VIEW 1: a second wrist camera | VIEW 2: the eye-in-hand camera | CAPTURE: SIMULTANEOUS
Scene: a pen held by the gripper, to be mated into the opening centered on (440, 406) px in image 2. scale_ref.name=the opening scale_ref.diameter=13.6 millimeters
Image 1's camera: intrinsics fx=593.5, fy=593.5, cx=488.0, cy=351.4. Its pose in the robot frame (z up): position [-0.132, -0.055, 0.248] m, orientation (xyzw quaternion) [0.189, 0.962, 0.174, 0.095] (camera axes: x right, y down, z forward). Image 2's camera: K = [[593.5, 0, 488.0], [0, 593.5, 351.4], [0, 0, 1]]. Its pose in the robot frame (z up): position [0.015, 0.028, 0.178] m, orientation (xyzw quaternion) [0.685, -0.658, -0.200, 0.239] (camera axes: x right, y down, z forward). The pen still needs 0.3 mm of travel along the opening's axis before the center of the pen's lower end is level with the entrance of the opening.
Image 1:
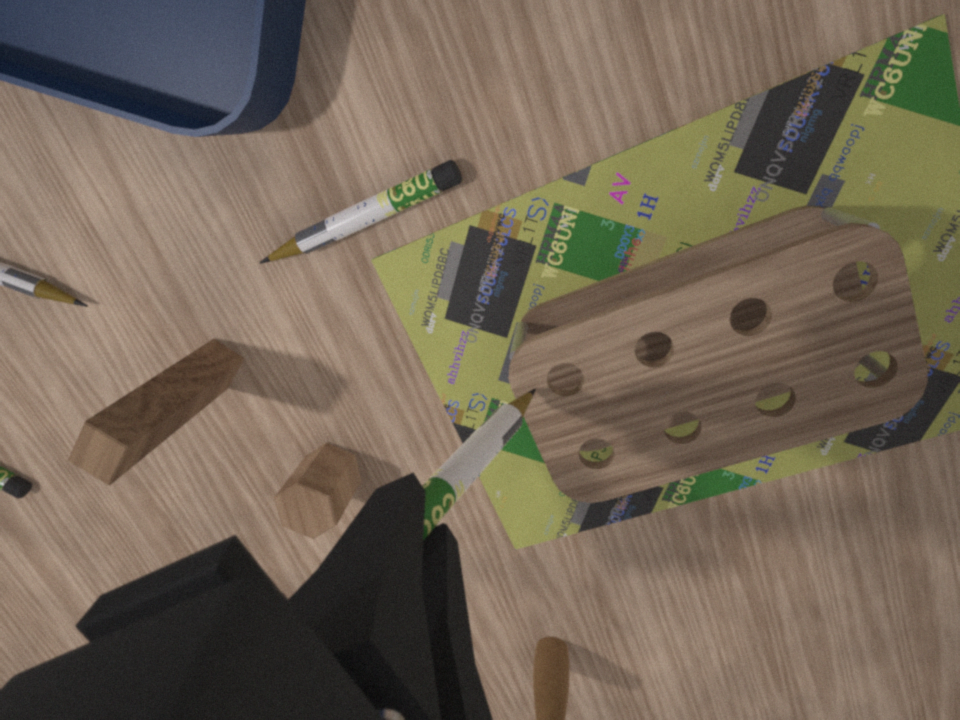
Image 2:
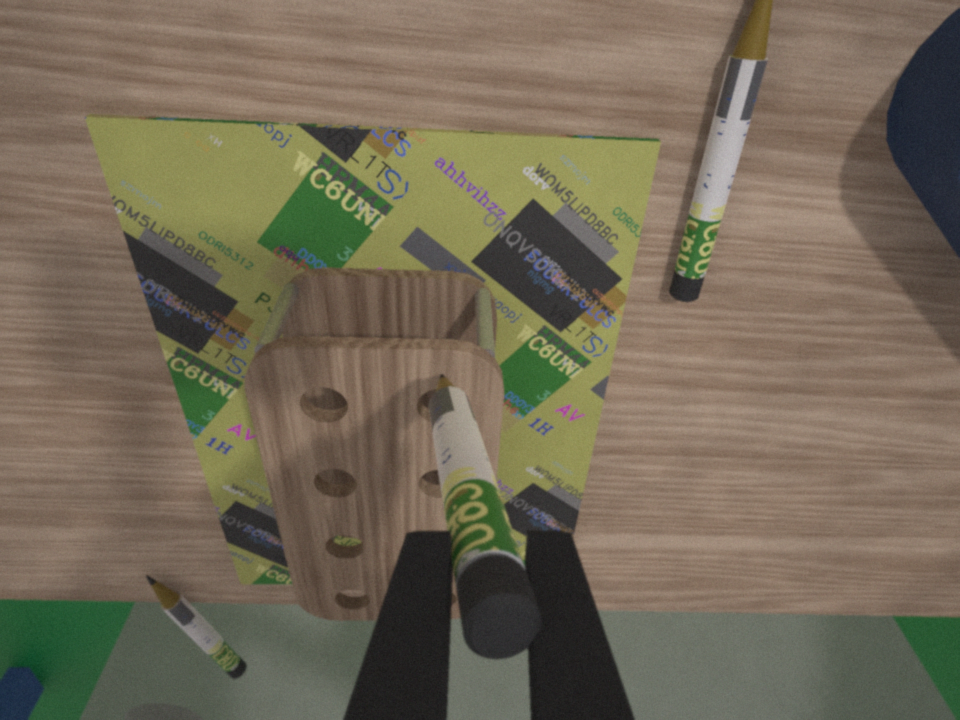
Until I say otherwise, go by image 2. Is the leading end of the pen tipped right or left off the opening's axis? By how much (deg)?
left, 5 degrees
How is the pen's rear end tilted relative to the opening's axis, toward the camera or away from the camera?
toward
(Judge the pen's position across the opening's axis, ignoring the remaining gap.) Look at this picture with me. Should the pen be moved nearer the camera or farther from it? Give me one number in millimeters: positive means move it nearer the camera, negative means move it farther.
-11.8 mm
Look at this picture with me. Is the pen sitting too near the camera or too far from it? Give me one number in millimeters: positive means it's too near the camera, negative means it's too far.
+11.8 mm
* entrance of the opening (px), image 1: (565, 379)
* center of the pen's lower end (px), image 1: (534, 389)
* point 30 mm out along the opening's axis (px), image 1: (565, 418)
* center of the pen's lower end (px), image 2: (442, 375)
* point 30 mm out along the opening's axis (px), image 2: (437, 486)
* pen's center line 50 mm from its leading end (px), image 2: (461, 457)
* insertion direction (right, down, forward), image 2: [-0.04, -0.59, 0.81]
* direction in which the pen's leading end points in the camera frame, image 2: [-0.15, -0.29, 0.95]
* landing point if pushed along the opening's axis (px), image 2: (442, 374)
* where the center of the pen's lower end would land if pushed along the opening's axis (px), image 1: (534, 389)
